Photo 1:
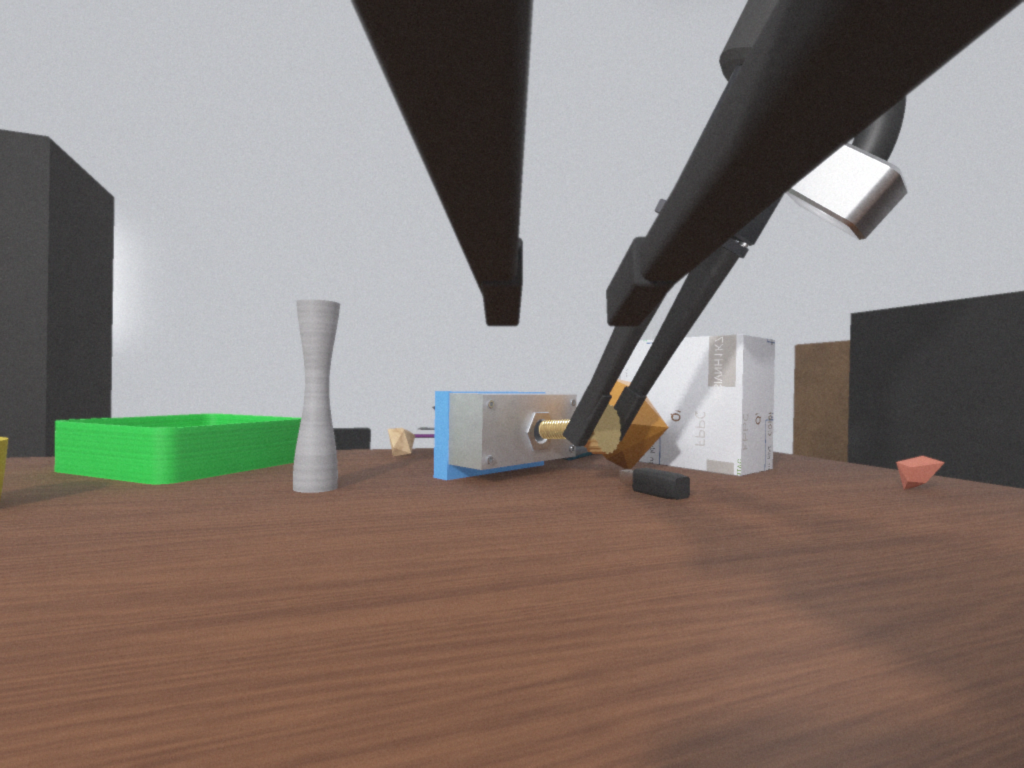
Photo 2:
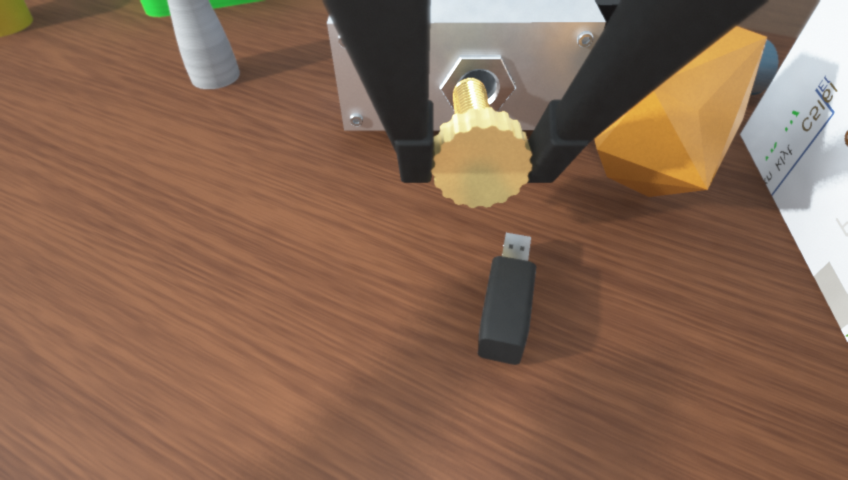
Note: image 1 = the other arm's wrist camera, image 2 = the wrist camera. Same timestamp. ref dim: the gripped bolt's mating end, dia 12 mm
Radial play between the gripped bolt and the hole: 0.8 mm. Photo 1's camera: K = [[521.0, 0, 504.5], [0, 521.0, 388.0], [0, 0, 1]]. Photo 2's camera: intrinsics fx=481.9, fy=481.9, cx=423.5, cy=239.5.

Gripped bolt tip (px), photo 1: (544, 429)
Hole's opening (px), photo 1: (541, 431)
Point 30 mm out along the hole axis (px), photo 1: (580, 434)
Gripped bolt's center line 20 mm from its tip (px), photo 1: (570, 429)
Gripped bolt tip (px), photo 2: (469, 93)
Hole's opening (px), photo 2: (478, 88)
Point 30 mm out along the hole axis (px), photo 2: (484, 140)
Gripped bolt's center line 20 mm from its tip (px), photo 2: (474, 123)
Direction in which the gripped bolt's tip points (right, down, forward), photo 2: [-0.01, -0.70, 0.71]
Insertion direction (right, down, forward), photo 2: [0.00, -0.76, 0.65]
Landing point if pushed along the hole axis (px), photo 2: (468, 85)
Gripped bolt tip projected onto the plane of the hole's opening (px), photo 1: (538, 429)

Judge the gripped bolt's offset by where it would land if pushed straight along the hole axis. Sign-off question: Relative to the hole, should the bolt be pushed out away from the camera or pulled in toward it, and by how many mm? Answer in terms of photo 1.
Out away from the camera, 4 mm

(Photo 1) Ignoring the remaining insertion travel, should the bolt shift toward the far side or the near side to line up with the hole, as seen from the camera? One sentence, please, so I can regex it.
It should shift toward the far side.

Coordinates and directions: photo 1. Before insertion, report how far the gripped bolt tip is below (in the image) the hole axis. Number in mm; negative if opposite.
-1

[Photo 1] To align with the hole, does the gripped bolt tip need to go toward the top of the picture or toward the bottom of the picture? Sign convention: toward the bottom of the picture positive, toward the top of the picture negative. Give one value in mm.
1

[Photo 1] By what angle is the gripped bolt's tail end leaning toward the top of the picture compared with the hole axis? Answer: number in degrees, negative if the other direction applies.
5

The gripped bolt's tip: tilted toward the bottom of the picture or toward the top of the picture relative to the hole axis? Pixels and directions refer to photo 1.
Down

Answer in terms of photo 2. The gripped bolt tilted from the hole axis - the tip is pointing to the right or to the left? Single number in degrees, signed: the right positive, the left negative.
-2

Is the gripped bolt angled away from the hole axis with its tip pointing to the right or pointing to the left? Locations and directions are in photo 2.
Left
